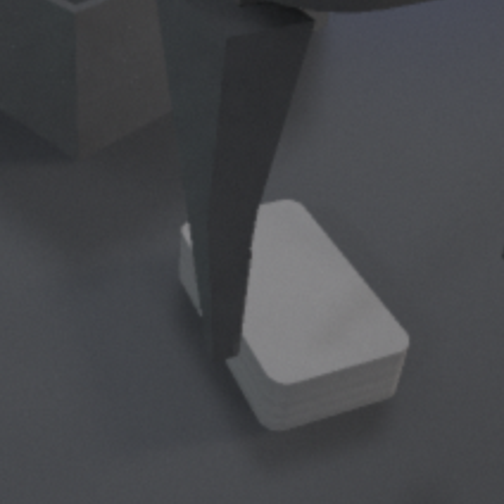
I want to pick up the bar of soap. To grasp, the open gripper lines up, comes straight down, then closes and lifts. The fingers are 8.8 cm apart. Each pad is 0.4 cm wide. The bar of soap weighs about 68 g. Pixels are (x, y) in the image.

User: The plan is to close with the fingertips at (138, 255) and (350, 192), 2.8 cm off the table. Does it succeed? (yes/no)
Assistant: no
